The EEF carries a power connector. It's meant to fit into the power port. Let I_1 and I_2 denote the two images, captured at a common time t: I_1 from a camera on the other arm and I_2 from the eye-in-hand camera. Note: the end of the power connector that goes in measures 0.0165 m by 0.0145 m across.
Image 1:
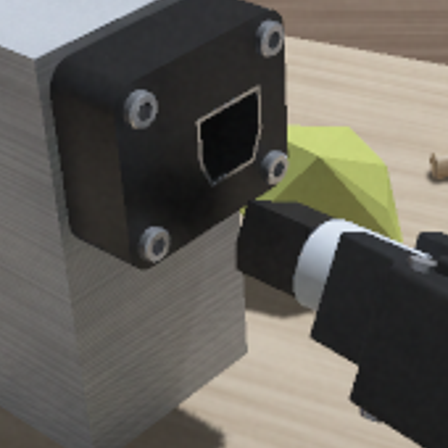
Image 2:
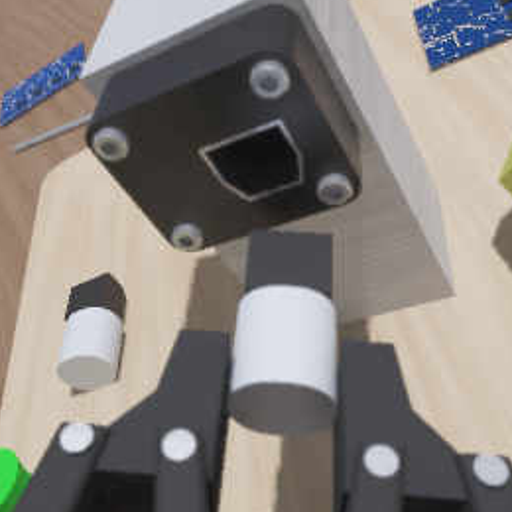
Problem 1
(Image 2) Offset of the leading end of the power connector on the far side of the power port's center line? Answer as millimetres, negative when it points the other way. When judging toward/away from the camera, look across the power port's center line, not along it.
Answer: 16.7

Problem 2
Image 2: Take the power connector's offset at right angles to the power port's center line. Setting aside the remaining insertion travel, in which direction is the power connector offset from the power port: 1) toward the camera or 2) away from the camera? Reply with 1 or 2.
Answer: 2

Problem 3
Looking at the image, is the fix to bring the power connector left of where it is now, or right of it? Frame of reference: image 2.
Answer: The fix is to bring it left.

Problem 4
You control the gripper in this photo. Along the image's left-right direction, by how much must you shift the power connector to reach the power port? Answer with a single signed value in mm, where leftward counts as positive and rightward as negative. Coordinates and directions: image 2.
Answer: +8.1 mm

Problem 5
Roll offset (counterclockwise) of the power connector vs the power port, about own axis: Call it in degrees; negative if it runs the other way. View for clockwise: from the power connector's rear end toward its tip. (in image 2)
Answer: -28

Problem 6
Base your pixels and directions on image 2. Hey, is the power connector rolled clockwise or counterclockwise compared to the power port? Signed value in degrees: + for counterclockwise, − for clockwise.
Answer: -28
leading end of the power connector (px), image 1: (262, 234)
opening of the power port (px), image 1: (230, 138)
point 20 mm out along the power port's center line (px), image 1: (310, 170)
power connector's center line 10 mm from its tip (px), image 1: (301, 252)
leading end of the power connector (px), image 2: (289, 255)
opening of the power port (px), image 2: (257, 164)
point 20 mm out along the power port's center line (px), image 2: (249, 235)
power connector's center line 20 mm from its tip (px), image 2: (285, 333)
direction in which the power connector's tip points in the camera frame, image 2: [0.09, -0.69, 0.72]
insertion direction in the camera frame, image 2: [0.09, -0.69, 0.72]
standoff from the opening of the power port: 8.5 mm
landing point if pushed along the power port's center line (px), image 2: (291, 226)
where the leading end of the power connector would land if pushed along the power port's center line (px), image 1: (230, 220)

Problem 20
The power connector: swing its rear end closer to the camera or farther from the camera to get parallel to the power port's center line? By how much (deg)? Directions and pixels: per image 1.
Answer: 0°

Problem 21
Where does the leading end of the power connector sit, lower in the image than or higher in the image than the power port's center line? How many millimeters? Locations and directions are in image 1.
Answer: 15.0 mm lower

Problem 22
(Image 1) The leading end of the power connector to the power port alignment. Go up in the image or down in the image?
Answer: up
